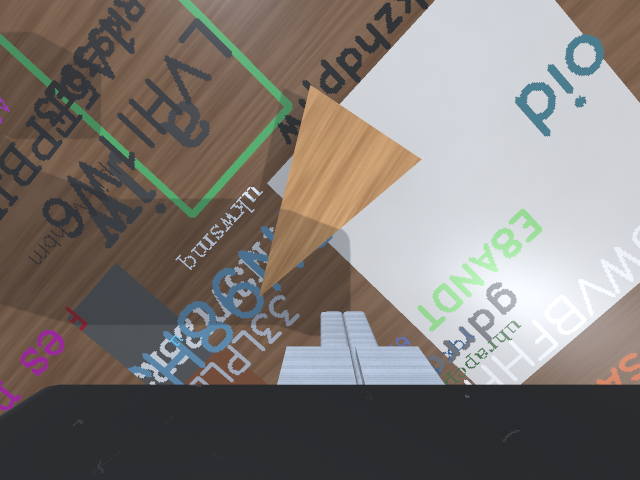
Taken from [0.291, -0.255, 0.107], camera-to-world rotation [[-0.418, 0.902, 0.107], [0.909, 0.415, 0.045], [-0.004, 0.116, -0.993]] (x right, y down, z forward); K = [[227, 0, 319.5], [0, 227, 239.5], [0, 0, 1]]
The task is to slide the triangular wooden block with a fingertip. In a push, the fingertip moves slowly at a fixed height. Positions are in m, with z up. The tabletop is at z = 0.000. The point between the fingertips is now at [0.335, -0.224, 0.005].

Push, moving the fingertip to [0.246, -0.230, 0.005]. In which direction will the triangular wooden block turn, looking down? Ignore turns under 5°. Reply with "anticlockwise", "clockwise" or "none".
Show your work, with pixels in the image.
The push goes from [342, 328] to [418, 144].
In the image, it goes mostly up.
The center of mass is at [328, 186].
The push's line passes right of the center of mass.
Pushing up, right of the center of mass, turns it counterclockwise.
Answer: anticlockwise
